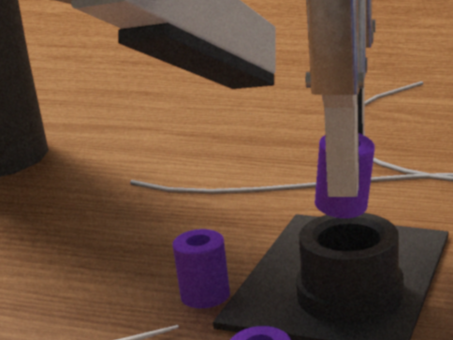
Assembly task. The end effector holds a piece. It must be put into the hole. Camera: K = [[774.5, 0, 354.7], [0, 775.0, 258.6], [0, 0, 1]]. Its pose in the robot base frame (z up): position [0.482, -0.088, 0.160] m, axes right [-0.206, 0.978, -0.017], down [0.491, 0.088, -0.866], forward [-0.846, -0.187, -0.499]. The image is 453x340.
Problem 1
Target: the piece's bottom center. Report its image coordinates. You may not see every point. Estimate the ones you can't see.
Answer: [341, 203]

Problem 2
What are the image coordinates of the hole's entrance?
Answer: [348, 233]

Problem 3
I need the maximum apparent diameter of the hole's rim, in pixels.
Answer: 63 px

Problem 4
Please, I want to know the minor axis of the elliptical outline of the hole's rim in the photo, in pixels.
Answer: 30 px

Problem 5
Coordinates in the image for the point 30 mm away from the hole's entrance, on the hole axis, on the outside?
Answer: [347, 155]

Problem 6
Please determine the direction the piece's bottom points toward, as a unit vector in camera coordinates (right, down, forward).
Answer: [-0.10, 0.81, 0.58]

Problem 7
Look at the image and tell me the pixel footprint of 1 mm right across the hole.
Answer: 2.8

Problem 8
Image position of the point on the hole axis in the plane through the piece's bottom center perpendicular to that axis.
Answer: [348, 204]

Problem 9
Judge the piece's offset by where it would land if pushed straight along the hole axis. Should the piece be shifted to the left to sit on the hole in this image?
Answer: No

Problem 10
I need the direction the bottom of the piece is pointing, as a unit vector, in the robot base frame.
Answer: [-0.07, -0.13, -0.99]

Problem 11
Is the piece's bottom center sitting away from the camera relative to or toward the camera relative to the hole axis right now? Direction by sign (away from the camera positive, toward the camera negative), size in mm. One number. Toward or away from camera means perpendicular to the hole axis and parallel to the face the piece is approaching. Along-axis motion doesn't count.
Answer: 1

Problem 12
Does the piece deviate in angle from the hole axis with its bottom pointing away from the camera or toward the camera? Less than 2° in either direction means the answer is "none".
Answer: away

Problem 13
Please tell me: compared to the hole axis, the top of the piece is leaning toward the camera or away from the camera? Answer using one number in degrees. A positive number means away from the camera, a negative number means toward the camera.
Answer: -5.6

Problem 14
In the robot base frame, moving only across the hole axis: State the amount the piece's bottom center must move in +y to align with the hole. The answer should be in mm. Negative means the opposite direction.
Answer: 3

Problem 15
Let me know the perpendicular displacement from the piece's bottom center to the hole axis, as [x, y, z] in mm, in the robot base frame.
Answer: [0.1, 2.6, 0.0]

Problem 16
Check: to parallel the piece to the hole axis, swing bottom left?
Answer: no

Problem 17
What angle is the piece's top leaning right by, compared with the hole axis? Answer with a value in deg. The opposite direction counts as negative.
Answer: 6.5

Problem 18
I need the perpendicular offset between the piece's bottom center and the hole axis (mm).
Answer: 3 mm
